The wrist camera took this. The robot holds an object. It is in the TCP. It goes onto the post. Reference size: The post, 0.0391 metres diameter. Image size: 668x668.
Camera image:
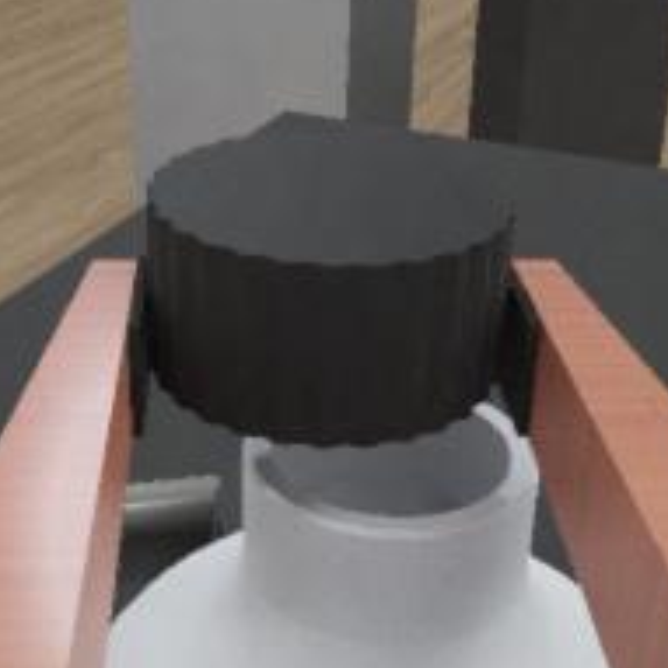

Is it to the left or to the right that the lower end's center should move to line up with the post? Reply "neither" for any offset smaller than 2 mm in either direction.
right
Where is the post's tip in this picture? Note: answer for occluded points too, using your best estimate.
[389, 447]
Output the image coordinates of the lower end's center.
[321, 356]
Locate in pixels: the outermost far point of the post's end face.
[389, 378]
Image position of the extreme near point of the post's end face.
[389, 529]
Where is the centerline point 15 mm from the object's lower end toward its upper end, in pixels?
[327, 249]
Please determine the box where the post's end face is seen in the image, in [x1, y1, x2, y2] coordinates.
[249, 378, 533, 530]
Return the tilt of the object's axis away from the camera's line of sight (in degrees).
62
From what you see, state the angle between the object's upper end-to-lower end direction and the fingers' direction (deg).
89
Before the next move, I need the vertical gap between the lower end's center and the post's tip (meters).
0.0138
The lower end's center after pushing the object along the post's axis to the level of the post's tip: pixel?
[318, 447]
